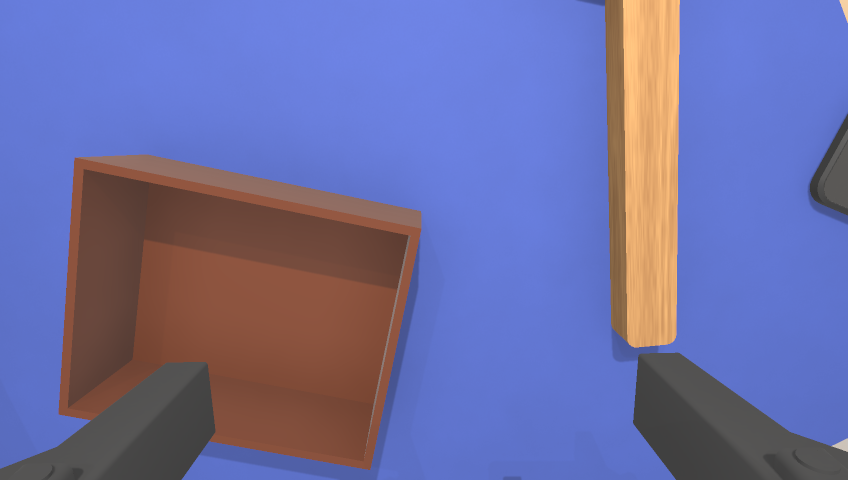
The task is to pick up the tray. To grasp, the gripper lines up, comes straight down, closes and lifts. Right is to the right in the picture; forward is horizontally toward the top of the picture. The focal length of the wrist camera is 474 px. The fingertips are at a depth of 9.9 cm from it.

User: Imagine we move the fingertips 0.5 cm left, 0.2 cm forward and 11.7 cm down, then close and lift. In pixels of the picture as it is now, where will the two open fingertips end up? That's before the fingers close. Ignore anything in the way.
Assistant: [311, 256] and [509, 252]

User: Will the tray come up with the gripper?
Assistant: Yes
